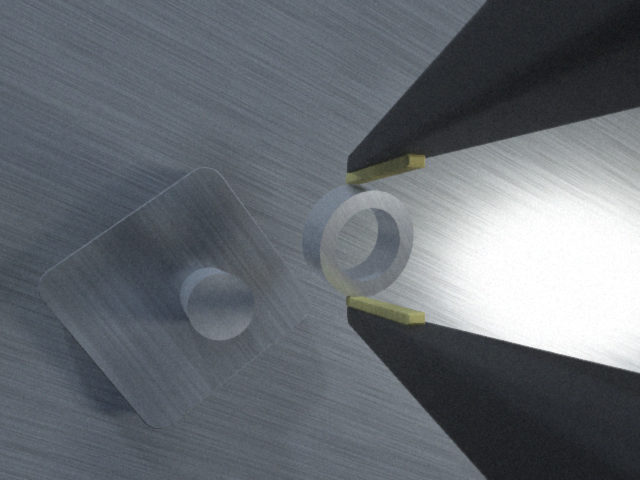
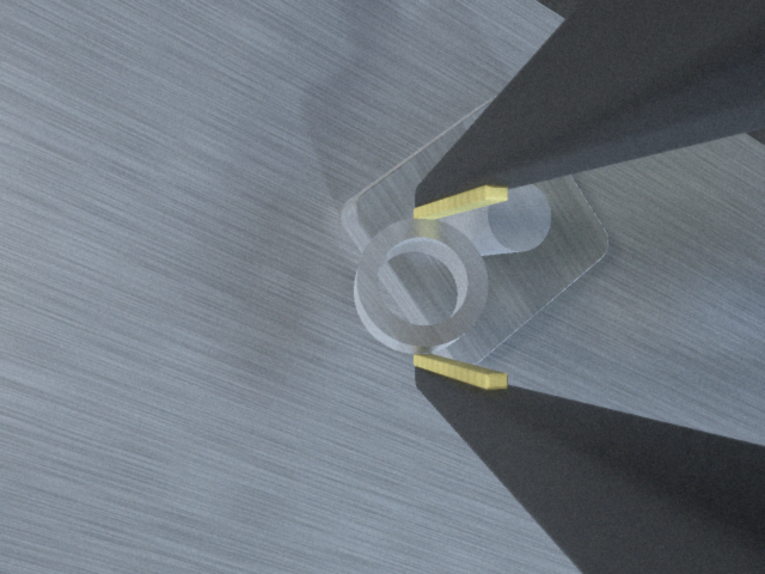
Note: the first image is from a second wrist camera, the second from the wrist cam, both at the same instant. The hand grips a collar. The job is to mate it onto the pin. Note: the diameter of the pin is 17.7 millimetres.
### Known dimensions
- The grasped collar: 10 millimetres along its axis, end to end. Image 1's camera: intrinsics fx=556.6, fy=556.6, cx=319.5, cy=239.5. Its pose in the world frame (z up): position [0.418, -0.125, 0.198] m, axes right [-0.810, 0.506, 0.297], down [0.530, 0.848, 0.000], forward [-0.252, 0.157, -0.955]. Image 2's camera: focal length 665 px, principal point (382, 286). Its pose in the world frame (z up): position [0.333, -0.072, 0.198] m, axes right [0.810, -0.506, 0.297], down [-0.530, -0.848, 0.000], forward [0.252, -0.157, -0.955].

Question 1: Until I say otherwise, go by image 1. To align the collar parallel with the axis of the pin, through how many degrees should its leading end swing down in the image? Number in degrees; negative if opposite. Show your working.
Leading end at (348, 235)
10 mm back along its center line: (368, 245)
If it were straight, that would be at (362, 235)
The difference has a component of 10.0 px down in the image
At about 4.06 px/mm, that's 10.0 / 4.06 = 2.5 mm
Its back end leans asin(2.5 / 10) = 14° that way, so its leading end points up in the image
Final answer: 14
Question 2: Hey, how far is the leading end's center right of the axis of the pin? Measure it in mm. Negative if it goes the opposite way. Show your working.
Leading end at (348, 235), pin at (221, 306)
Gap along the axis ≈ 10.8 mm
Pushed straight on, it lands at (334, 235)
Its miss has a component of 113.3 px right
Scale that way ≈ 3.58 px/mm
Offset = 113.3 / 3.58 = 31.6 mm
Final answer: 31.6
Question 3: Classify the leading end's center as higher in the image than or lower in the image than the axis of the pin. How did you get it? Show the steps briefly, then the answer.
Leading end at (348, 235), pin at (221, 306)
Gap along the axis ≈ 10.8 mm
Pushed straight on, it lands at (334, 235)
Its miss has a component of 69.2 px up in the image
Scale that way ≈ 3.67 px/mm
Offset = 69.2 / 3.67 = 18.9 mm
Final answer: Higher
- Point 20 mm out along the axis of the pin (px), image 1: (232, 316)
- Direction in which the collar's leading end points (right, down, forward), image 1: [-0.46, -0.25, 0.85]
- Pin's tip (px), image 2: (520, 216)
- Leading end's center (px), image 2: (415, 292)
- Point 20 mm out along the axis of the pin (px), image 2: (564, 206)
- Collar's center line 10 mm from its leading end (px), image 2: (423, 280)
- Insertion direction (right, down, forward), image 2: [-0.30, 0.00, 0.95]
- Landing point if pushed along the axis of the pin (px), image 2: (399, 292)
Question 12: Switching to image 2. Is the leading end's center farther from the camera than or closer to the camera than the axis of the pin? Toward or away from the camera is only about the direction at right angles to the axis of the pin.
Closer
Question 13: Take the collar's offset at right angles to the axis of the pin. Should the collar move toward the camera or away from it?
away
